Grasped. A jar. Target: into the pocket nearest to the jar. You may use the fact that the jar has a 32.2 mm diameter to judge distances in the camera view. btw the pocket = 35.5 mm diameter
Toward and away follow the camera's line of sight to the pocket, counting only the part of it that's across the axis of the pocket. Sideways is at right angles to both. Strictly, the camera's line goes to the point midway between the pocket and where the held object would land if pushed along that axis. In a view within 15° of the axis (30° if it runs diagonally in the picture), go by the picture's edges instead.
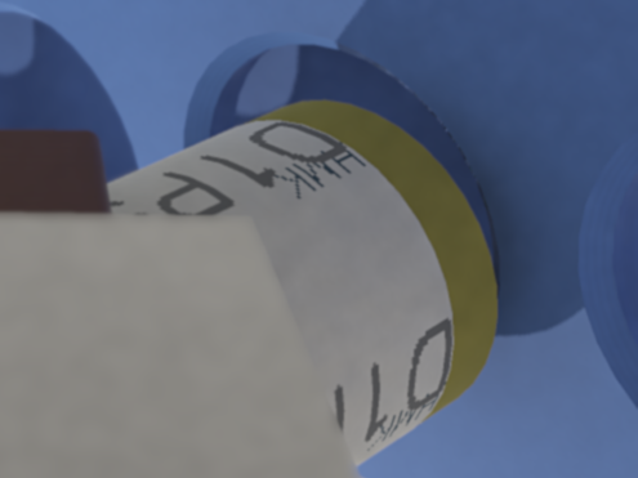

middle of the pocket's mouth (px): (326, 215)
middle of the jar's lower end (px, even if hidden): (363, 253)
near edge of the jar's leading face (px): (459, 193)
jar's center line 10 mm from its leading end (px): (294, 290)
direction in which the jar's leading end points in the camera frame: [0.78, -0.33, 0.52]
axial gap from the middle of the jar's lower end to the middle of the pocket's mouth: 3 mm
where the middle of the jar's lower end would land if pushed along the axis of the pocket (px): (384, 238)
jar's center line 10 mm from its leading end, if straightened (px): (295, 299)
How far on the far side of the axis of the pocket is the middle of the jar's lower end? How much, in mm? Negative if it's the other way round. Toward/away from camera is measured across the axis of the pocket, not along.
-5
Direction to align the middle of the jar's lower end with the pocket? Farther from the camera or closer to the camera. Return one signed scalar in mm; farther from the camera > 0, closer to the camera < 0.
5
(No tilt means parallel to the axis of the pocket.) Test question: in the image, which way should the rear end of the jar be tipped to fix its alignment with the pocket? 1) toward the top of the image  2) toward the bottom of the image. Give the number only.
2
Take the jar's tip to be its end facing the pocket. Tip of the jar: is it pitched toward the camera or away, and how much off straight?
Away, 3°
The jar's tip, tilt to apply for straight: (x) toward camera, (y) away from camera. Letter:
x
